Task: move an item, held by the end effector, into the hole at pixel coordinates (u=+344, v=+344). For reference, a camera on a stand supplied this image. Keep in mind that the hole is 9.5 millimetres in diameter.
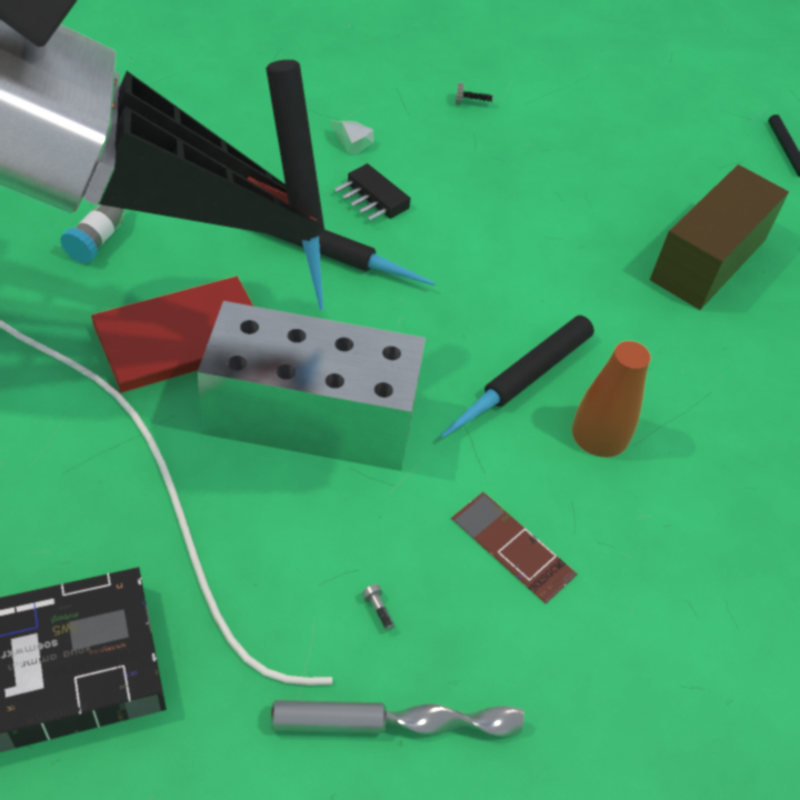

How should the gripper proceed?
Swing the item's upper end 11° right and 18° closer to the camera, pivoting on its tip. Shift the item 12.3 mm right and 7.9 mm closer to the camera. Then guide it straight in.

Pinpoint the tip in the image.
(321, 309)

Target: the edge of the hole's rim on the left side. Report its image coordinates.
(334, 343)

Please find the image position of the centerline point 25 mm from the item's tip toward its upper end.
(314, 263)

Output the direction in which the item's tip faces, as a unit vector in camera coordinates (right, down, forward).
[0.10, 0.83, 0.55]

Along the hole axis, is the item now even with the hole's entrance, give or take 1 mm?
No

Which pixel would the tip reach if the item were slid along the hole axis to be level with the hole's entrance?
(320, 330)

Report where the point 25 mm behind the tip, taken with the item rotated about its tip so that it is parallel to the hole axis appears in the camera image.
(323, 272)
